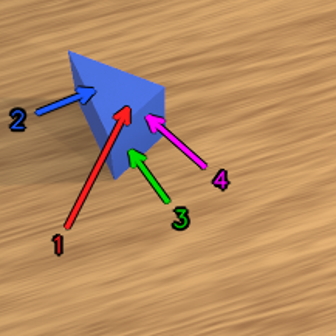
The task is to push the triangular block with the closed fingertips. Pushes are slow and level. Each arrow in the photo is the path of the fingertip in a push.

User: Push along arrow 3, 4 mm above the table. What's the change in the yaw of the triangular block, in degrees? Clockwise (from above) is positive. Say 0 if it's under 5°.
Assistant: 0
